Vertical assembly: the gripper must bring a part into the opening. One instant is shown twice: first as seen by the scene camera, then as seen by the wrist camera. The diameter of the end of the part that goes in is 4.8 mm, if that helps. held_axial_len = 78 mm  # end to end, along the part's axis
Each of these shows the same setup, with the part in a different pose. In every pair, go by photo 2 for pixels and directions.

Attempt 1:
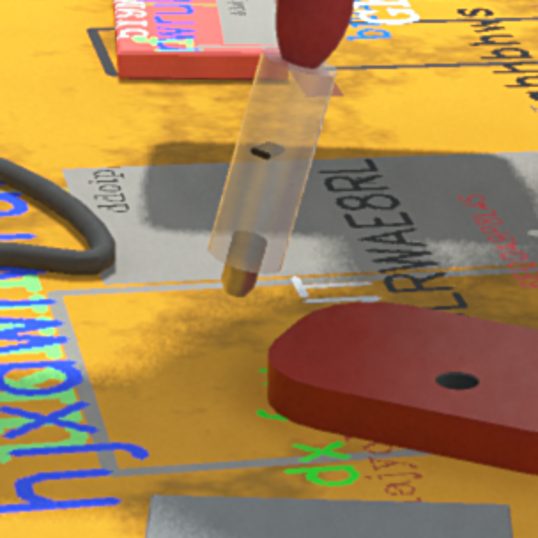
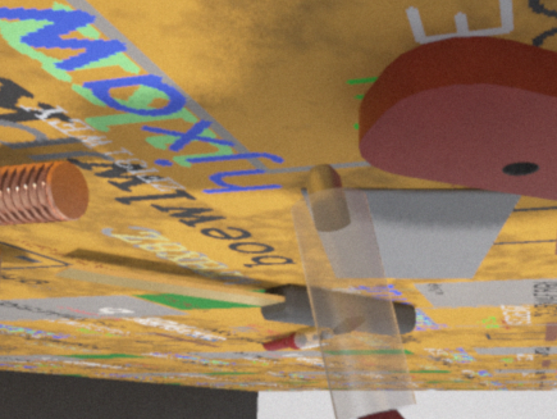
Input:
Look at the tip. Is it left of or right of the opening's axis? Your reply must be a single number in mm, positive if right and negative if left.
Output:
-29.4

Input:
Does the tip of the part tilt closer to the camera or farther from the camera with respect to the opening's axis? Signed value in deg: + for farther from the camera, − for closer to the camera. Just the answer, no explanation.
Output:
+2

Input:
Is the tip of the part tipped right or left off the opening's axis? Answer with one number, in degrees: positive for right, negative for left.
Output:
-14

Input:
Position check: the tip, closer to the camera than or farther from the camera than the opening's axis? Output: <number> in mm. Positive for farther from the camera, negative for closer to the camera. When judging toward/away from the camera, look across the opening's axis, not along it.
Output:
-16.0

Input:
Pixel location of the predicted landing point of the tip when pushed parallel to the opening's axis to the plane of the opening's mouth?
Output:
[321, 129]

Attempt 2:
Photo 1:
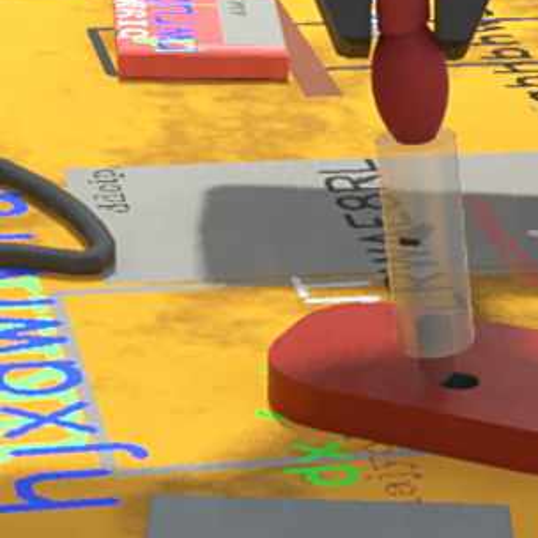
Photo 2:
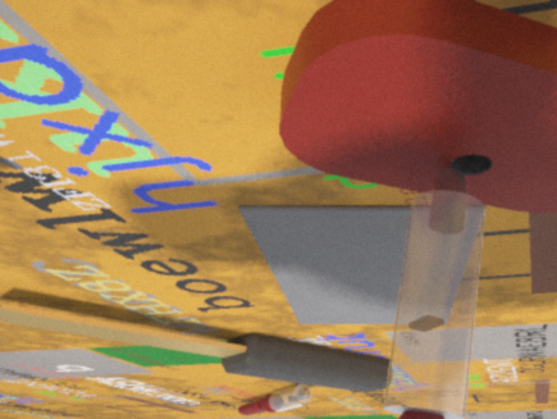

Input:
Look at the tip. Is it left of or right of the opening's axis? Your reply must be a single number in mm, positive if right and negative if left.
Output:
-2.7

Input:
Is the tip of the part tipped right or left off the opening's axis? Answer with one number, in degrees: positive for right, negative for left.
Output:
+8

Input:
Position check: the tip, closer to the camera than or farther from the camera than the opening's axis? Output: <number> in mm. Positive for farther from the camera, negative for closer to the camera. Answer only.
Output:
+0.6

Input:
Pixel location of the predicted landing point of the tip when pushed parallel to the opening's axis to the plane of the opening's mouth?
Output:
[451, 168]

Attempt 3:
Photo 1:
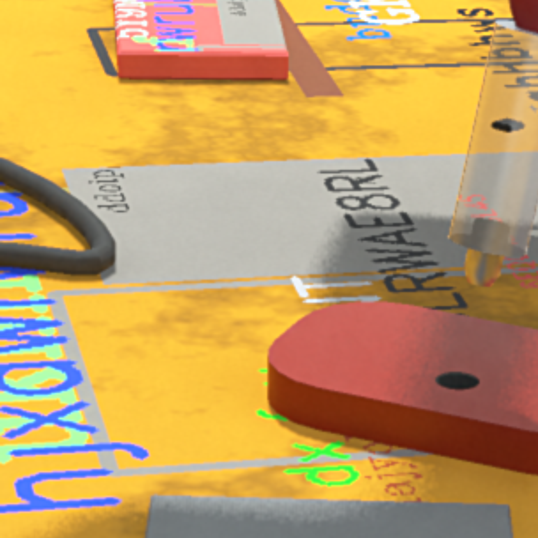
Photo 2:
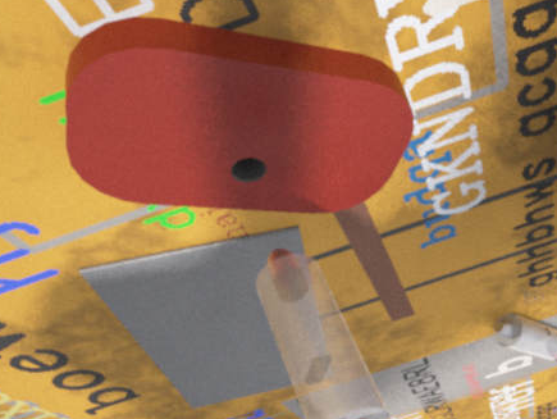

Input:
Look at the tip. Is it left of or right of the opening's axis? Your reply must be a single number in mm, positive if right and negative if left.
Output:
+2.2

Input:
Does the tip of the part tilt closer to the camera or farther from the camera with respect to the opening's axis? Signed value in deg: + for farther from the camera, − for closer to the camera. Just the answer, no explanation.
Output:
+10

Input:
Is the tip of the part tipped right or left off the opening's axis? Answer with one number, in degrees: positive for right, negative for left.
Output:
-9

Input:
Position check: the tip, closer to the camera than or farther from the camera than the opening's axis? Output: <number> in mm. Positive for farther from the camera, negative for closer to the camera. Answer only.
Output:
+3.4

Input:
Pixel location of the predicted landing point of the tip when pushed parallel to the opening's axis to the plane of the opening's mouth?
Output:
[264, 181]
